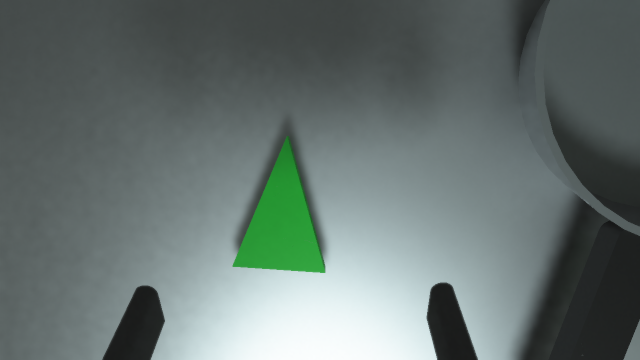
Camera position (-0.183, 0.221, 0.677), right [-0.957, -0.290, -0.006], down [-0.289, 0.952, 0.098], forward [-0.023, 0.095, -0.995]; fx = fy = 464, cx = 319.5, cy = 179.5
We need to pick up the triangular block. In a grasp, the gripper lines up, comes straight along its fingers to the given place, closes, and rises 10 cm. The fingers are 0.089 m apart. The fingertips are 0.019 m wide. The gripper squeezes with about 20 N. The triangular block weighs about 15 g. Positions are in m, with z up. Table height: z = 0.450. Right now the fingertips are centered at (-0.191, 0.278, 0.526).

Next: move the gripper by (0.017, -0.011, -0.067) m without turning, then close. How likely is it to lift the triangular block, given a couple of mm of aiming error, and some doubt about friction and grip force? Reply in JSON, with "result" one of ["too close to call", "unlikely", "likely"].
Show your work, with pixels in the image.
Open fingertips: (182, 220) and (369, 218)
Their height above the table: 0.009 m
Way in: clear.
The fingers overlap it by 0.007 m from their tips.
Width at the pads: 0.033 m
Once gripped, the pads press on it about 20° from head-on.
Weight: about 15 g
Center of mass: (282, 223)
The pads can hold that.
Answer: {"result": "likely"}

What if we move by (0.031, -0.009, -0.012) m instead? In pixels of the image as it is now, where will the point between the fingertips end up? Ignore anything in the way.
(221, 243)

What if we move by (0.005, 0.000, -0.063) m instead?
(292, 251)

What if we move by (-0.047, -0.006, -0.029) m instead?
(415, 296)

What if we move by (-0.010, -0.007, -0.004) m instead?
(329, 289)

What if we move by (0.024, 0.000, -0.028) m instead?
(240, 260)

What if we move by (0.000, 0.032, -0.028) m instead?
(276, 350)
